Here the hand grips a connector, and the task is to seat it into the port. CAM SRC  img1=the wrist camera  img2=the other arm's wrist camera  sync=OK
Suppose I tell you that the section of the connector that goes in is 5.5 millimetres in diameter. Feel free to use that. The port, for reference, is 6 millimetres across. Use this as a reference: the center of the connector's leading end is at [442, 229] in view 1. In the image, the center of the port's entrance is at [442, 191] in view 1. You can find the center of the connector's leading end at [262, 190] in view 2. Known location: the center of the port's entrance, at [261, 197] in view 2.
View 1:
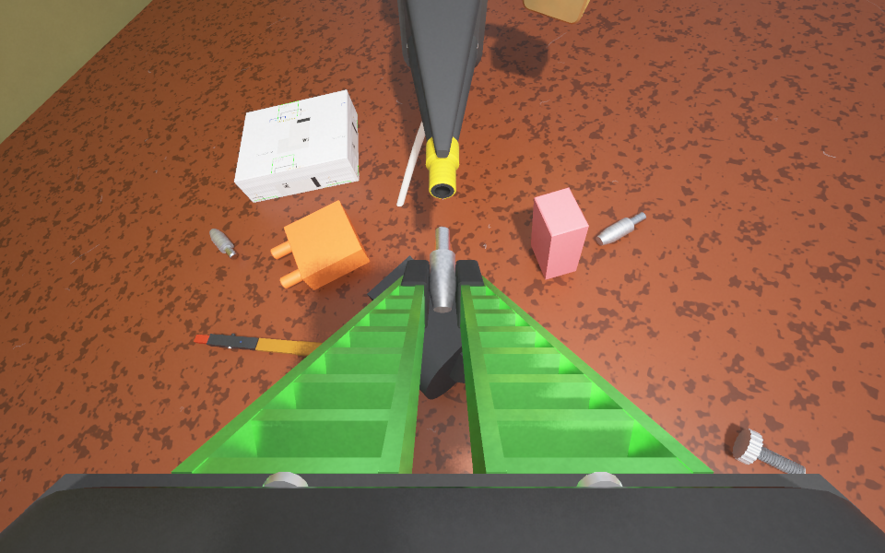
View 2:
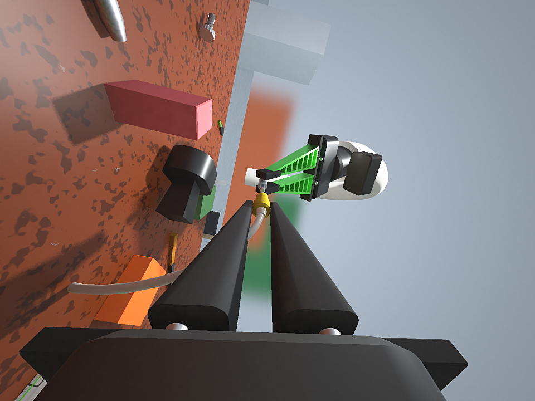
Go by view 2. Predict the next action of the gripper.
It's lined up and straight, so push it straight in.
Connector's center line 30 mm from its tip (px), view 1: [442, 305]
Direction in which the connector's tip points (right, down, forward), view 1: [0.00, -0.90, 0.43]
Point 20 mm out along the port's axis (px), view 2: [262, 189]
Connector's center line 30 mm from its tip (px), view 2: [262, 180]
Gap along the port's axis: 17 mm
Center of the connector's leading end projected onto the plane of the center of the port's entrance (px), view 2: [261, 197]
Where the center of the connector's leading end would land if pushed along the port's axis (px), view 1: [442, 191]
